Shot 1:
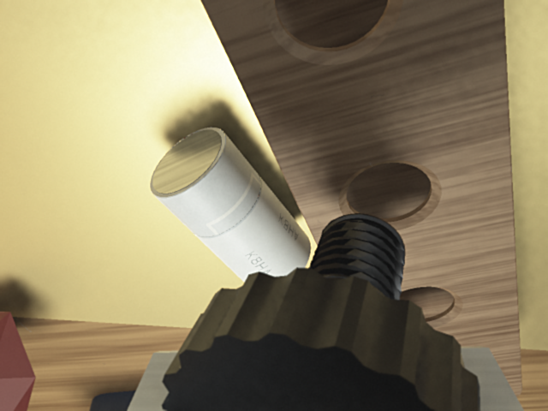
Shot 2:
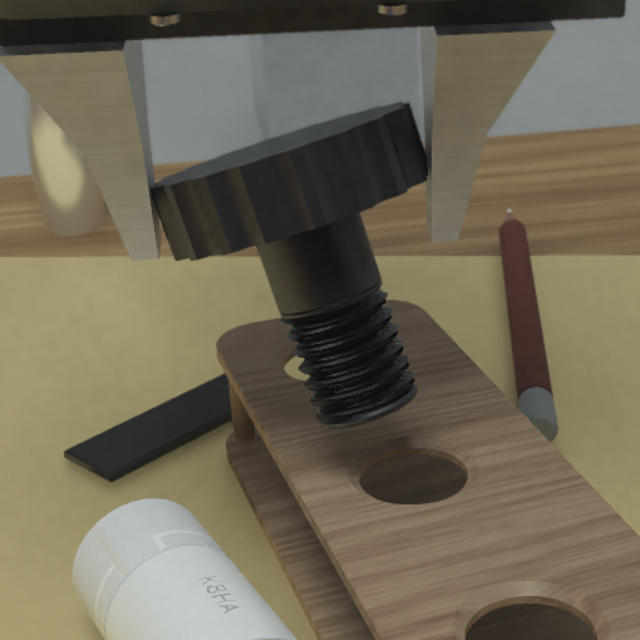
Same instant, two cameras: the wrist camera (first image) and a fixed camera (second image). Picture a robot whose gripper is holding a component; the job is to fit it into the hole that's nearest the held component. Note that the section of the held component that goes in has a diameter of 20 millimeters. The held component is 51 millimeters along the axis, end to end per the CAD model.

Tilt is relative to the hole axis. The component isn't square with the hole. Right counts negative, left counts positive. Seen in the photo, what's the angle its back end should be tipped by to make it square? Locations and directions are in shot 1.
-13°
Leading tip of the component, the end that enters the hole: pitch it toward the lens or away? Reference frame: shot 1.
Toward the lens
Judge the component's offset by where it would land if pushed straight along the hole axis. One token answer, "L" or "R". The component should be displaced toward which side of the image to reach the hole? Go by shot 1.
R
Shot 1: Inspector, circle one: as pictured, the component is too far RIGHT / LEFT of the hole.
Left
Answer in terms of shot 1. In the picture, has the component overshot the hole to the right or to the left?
It has overshot to the left.
